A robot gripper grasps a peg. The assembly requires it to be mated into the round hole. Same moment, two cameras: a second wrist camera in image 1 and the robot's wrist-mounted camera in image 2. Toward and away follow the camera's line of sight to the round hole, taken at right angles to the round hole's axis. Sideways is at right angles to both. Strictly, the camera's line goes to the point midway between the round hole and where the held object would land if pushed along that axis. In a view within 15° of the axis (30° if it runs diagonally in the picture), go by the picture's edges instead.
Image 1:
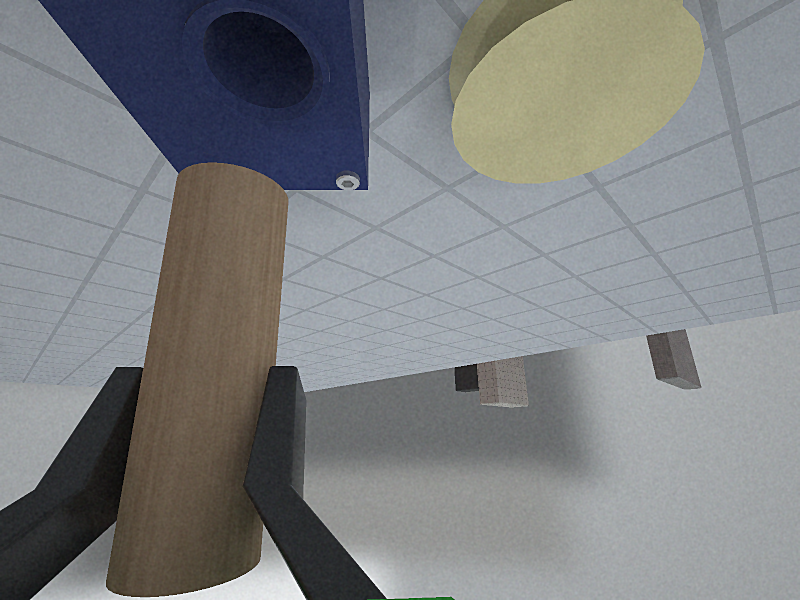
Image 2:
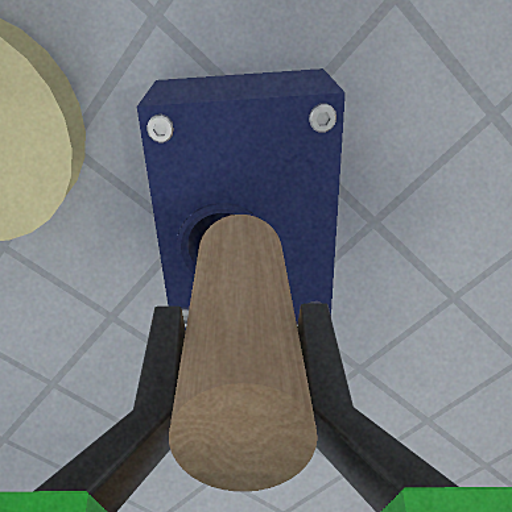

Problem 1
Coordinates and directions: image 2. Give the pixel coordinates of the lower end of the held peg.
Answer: (240, 254)

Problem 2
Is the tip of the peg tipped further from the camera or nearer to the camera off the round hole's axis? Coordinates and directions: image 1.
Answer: Nearer

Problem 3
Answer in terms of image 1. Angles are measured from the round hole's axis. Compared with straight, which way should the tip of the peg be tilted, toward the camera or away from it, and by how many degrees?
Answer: Away from the camera, 3°

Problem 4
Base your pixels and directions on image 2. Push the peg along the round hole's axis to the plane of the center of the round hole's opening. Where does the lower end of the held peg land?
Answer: (239, 218)

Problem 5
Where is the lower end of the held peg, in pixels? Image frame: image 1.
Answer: (235, 194)

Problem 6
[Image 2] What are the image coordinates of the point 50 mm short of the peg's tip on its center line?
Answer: (241, 375)

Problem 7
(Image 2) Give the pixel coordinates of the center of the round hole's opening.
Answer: (222, 249)

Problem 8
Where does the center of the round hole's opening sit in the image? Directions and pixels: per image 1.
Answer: (259, 72)

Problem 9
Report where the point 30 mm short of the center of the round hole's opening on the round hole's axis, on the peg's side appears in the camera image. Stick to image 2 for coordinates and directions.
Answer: (220, 302)

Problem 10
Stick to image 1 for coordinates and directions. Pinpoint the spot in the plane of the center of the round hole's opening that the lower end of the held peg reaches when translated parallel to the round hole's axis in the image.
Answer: (248, 109)

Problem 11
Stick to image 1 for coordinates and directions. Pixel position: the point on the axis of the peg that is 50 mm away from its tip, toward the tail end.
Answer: (202, 459)

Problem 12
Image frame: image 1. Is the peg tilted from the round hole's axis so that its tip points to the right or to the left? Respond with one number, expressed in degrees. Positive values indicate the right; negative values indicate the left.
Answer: -1

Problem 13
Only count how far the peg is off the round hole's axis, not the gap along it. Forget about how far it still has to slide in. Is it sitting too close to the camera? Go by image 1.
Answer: No

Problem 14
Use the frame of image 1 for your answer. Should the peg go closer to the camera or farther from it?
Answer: Closer

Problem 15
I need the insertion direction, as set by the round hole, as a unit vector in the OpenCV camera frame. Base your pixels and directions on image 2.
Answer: [0.01, -0.58, 0.82]
